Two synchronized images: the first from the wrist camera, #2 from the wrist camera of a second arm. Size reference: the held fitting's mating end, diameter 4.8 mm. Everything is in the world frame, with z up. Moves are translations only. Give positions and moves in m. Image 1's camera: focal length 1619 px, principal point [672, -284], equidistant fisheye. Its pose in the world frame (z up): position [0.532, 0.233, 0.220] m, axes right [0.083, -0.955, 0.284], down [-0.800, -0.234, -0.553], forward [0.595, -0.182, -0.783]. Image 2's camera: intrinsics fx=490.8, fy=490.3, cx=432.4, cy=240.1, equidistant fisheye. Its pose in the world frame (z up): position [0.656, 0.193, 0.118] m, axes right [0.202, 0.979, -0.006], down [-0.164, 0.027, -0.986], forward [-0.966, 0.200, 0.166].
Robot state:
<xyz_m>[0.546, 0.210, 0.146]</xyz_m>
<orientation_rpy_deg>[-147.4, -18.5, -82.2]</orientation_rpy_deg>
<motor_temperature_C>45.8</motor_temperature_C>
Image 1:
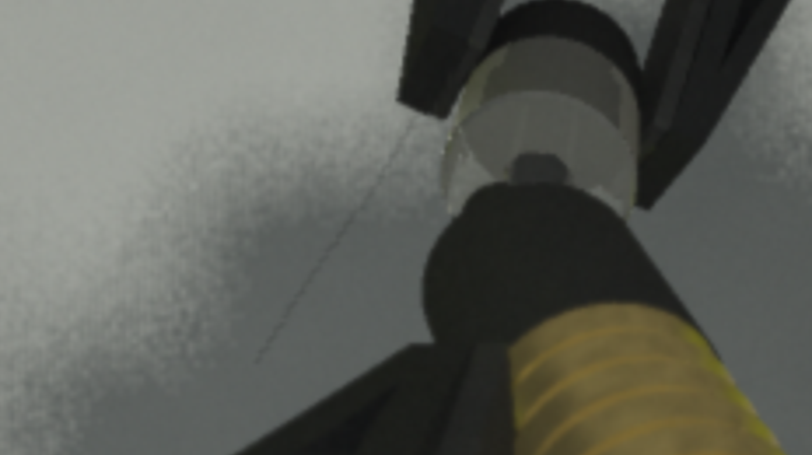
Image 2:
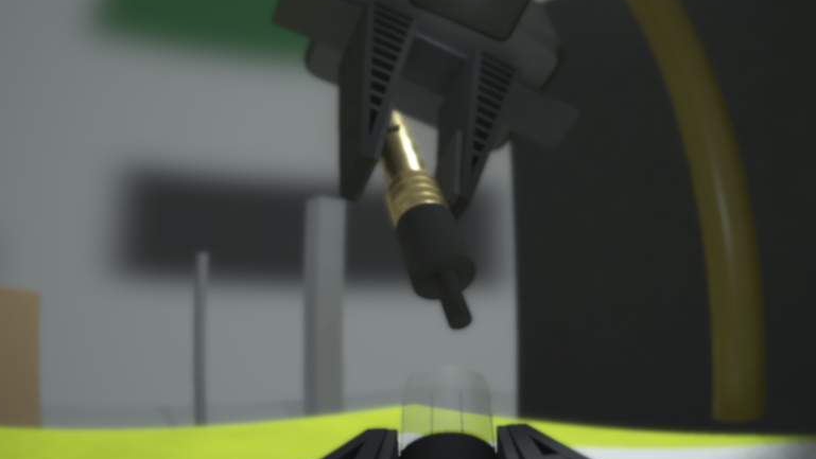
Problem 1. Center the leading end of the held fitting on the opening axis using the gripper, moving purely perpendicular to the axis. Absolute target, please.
[0.543, 0.207, 0.144]
